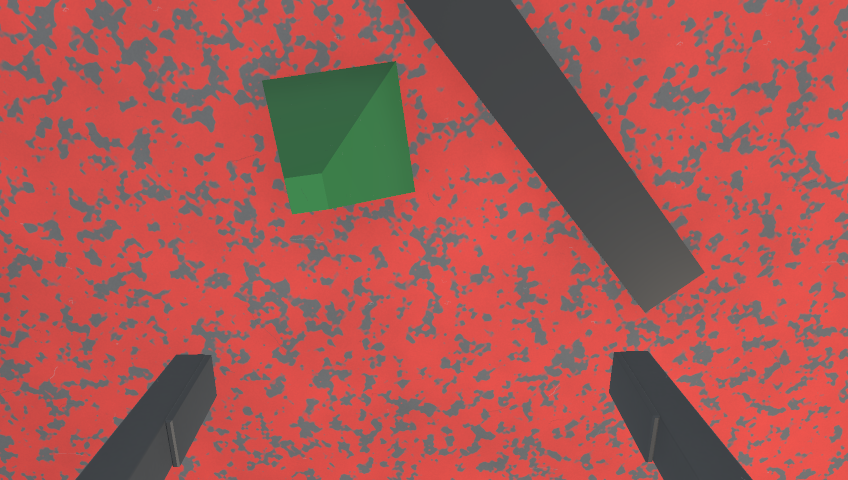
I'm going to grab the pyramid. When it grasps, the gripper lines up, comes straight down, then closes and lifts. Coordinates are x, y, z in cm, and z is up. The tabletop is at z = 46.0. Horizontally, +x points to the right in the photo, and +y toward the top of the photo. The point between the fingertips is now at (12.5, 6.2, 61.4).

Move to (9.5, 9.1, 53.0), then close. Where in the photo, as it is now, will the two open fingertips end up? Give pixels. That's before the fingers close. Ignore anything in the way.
(193, 156) and (450, 156)

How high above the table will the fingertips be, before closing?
7.0 cm

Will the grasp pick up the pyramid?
Yes

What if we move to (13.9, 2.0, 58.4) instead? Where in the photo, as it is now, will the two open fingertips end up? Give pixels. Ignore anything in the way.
(314, 444) and (610, 441)

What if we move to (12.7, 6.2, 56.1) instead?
(279, 276) and (563, 275)

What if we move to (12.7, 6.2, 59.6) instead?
(247, 333) and (597, 331)

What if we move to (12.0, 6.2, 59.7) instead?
(218, 335) and (570, 333)

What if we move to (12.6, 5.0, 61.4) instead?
(228, 424) and (611, 420)
